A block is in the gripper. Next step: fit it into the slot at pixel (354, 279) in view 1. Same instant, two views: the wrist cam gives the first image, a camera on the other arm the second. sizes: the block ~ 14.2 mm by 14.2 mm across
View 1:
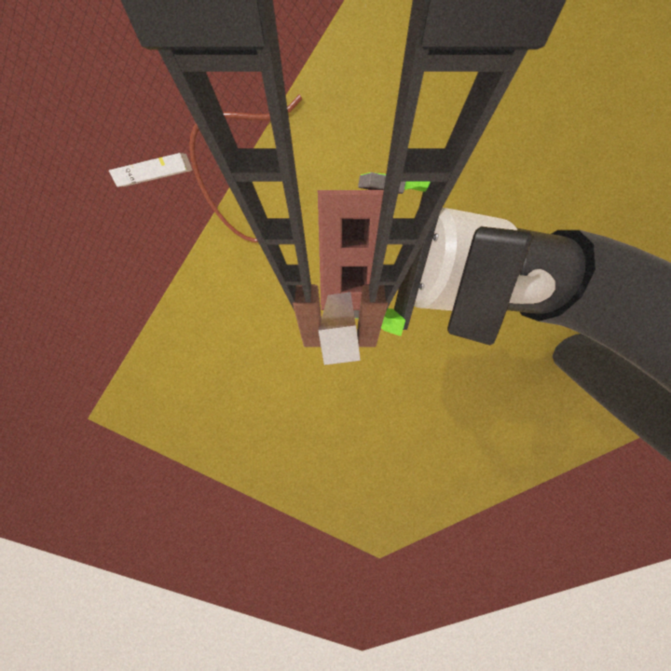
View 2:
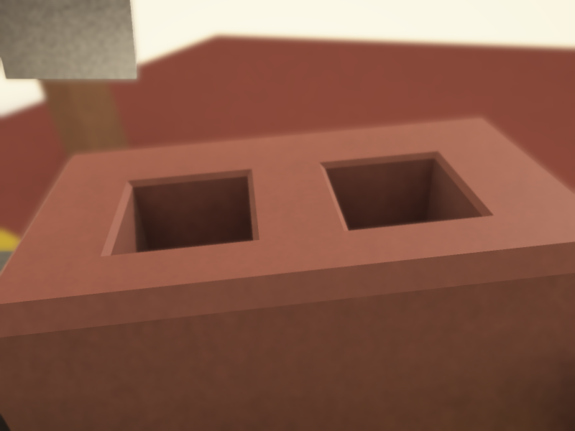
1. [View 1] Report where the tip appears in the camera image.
(340, 304)
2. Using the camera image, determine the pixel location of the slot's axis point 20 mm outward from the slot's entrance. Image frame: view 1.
(356, 288)
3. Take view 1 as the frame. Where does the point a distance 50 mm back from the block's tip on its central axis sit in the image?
(340, 327)
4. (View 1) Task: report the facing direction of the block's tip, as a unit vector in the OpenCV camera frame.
[0.01, -0.34, 0.94]
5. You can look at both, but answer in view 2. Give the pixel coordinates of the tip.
(79, 63)
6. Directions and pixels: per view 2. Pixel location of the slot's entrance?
(185, 207)
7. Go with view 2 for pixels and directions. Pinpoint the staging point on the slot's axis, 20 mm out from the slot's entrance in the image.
(156, 53)
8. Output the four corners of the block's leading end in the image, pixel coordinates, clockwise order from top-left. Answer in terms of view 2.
(28, 48), (137, 50), (137, 79), (5, 79)
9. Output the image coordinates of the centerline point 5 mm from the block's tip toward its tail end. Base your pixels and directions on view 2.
(73, 21)
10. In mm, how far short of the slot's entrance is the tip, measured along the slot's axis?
17.3 mm
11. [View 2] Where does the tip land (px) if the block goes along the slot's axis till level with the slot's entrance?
(112, 182)
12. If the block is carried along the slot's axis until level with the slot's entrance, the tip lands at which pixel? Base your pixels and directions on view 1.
(340, 296)
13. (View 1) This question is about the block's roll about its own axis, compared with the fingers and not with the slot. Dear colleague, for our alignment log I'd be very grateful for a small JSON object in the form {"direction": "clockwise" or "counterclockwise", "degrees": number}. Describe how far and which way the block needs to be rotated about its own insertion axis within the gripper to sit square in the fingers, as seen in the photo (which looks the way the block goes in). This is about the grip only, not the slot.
{"direction": "clockwise", "degrees": 8}
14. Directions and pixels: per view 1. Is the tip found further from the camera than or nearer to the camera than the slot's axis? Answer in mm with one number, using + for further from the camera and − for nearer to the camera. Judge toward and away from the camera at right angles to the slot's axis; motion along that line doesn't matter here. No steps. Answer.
10.4
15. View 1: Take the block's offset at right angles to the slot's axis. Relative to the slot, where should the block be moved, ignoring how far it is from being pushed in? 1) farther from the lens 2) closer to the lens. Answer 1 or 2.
2
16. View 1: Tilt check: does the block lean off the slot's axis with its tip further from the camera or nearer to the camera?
Further
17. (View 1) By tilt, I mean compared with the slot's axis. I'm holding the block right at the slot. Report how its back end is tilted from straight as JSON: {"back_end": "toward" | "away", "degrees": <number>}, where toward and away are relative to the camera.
{"back_end": "toward", "degrees": 7}
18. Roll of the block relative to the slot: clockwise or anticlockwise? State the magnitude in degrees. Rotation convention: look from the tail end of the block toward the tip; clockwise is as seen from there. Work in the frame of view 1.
Anticlockwise, 8°
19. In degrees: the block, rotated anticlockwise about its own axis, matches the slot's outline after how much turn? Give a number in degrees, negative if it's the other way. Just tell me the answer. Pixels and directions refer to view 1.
-8
